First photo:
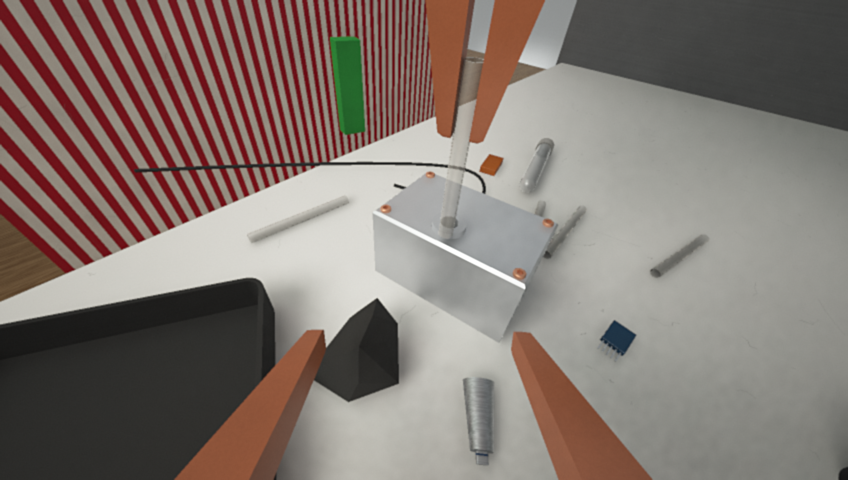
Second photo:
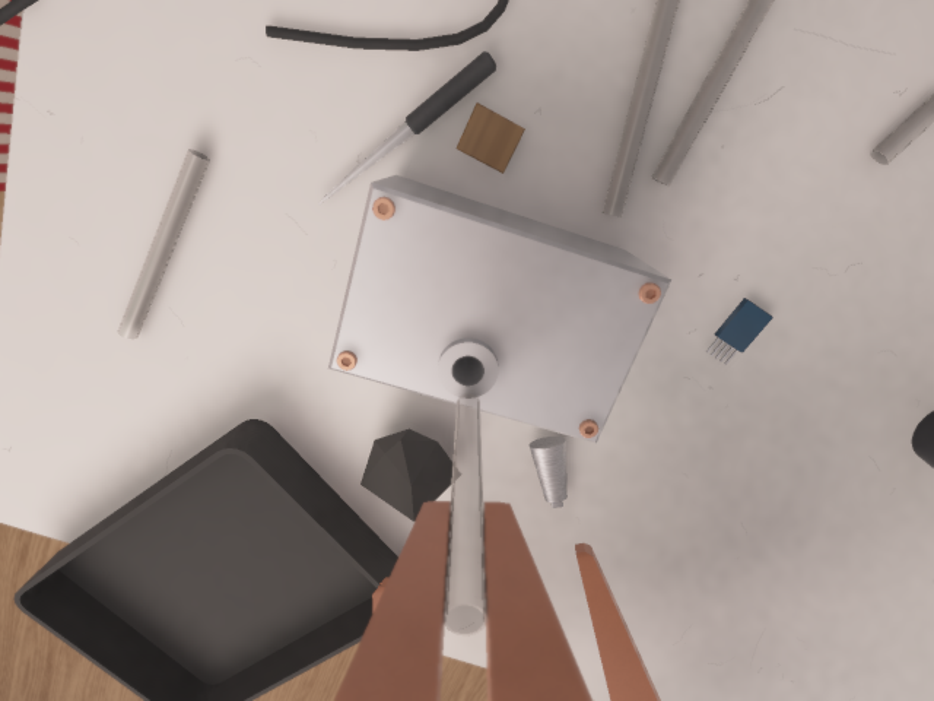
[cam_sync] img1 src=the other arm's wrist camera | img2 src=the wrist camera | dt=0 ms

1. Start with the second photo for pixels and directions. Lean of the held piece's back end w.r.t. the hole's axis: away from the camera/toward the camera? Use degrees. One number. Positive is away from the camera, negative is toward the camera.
0
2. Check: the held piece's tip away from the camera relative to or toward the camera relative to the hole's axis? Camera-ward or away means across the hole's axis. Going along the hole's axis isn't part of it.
away
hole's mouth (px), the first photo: (449,222)
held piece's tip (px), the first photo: (445,233)
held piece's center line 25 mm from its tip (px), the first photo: (452,193)
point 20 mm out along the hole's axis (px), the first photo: (454,191)
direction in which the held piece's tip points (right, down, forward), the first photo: [-0.08, 0.73, 0.68]
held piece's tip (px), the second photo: (468,403)
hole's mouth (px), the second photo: (468,371)
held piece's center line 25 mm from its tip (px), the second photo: (467,446)
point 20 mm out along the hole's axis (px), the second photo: (467,400)
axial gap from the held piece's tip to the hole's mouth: 0.1 cm
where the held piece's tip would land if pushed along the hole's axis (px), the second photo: (468,402)
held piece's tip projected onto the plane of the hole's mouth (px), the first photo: (445,234)
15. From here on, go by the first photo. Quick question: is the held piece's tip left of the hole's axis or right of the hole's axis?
left
